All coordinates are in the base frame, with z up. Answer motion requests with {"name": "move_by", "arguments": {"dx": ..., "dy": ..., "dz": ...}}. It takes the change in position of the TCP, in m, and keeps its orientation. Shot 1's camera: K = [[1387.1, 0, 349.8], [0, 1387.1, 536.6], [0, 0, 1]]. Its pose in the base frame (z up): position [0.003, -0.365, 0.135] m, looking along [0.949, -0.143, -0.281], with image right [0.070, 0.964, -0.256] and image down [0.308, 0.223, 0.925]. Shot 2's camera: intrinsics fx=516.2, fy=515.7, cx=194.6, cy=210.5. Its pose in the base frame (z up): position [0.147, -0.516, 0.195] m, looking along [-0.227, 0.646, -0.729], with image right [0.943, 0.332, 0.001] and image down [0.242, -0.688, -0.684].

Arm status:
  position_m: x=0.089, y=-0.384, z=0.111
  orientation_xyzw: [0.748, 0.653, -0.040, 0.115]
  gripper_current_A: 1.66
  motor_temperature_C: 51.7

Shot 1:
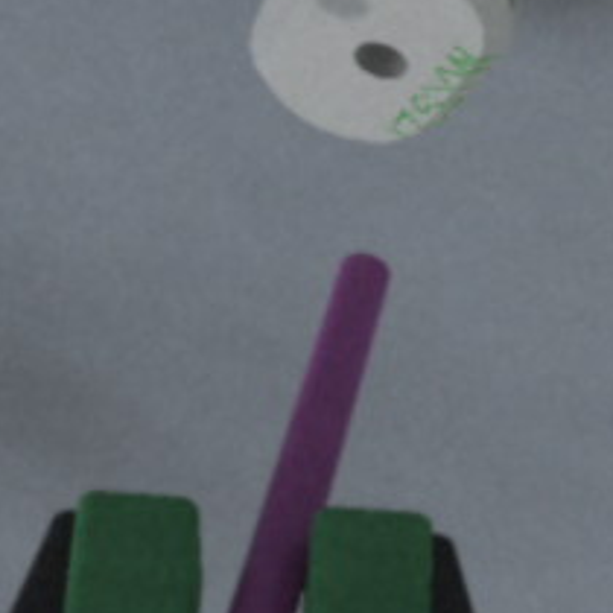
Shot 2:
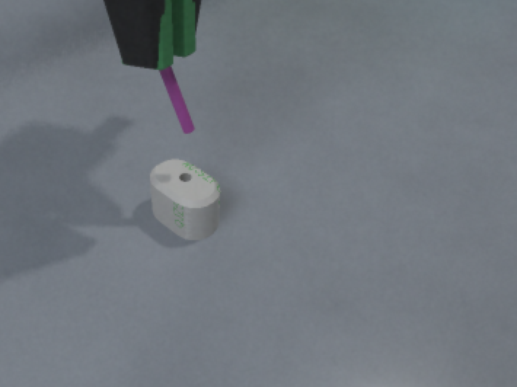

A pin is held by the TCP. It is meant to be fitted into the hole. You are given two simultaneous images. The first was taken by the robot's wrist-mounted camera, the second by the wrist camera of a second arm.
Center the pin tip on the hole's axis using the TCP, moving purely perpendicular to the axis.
{"name": "move_by", "arguments": {"dx": 0.000, "dy": -0.004, "dz": 0.000}}
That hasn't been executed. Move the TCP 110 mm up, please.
{"name": "move_by", "arguments": {"dx": 0.000, "dy": 0.000, "dz": 0.110}}
